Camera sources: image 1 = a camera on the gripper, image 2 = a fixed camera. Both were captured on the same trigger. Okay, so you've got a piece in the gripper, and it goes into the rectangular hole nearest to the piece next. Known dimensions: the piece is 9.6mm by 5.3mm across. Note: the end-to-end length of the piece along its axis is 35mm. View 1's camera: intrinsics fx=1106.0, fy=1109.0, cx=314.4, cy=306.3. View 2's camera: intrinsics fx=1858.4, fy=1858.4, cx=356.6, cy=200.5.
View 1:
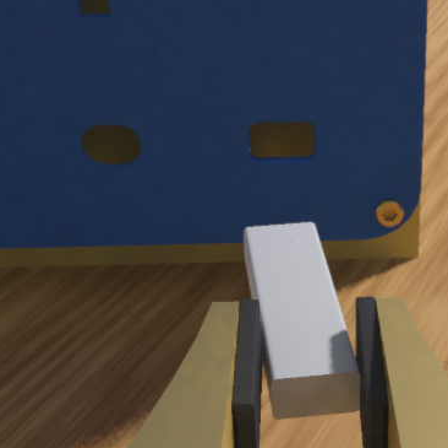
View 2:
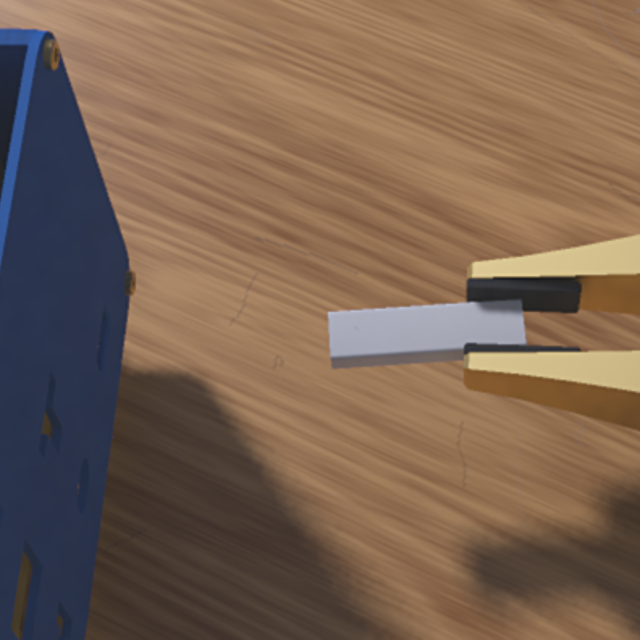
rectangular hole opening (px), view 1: (281, 142)
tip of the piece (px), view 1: (279, 242)
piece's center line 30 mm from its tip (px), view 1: (310, 368)
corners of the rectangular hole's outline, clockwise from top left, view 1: (248, 124), (314, 122), (314, 159), (250, 161)
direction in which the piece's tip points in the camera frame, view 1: [-0.14, -0.51, 0.85]
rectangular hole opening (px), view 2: (103, 339)
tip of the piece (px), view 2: (330, 340)
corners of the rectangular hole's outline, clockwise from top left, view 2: (104, 305), (110, 320), (102, 373), (96, 359)
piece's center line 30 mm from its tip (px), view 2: (494, 329)
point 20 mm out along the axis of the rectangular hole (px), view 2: (210, 343)
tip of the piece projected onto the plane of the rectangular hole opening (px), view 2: (101, 332)
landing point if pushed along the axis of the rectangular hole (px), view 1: (282, 125)
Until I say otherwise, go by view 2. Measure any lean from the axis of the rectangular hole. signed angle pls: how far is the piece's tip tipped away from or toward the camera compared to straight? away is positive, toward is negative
-3°
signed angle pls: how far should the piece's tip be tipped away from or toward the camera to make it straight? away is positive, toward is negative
+3°
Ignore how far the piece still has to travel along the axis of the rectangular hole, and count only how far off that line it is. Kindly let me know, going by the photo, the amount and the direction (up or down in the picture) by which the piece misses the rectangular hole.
Up, 1 mm
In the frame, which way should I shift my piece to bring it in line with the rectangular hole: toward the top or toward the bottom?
bottom
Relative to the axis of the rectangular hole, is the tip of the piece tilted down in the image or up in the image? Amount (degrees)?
down, 6°
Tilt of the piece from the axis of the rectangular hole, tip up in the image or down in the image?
down
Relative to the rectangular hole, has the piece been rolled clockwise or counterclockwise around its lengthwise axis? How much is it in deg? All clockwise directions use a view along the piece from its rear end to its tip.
0°
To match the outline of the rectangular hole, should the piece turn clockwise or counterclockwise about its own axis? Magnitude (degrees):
0°
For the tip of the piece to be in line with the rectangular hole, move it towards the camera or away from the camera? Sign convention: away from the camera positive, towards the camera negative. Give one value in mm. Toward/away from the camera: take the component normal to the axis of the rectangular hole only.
3
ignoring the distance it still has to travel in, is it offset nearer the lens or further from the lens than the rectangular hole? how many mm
nearer the lens, 3 mm
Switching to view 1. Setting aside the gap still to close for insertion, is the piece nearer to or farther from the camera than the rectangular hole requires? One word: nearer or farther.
nearer
